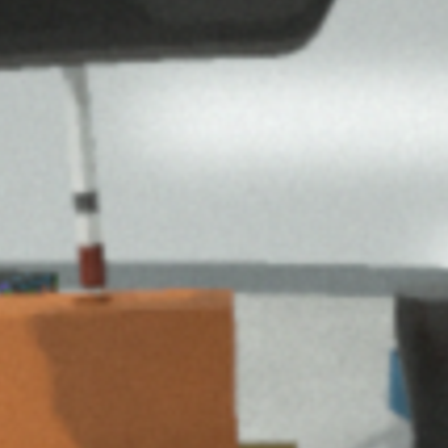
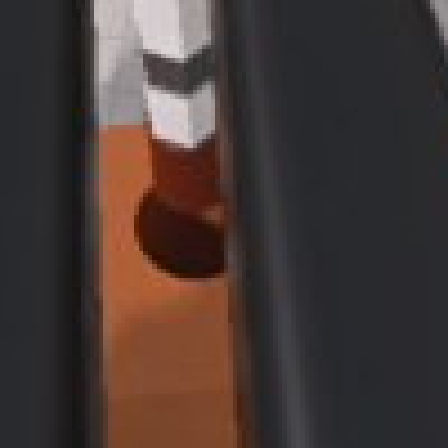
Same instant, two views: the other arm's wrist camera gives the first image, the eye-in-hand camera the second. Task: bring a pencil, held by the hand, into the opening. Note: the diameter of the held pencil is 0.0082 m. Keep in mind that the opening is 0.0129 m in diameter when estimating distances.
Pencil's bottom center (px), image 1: (94, 288)
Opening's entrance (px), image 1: (93, 299)
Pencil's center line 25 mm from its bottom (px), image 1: (86, 205)
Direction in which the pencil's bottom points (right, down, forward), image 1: [0.08, 0.96, 0.27]
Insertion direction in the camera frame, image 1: [0.04, 0.96, 0.28]
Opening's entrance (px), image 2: (195, 223)
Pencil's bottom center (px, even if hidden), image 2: (192, 182)
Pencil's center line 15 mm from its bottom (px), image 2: (184, 105)
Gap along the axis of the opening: 3 mm
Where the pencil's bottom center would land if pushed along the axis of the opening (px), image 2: (192, 196)
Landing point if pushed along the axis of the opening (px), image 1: (95, 297)
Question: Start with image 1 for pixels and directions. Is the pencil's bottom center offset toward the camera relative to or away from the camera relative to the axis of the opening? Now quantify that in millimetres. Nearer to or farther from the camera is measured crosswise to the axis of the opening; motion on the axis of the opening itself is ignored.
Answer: 3 mm away
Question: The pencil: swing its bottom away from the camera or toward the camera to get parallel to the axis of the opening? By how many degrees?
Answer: 1° away
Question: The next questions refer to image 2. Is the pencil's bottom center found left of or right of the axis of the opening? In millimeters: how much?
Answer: 0 mm
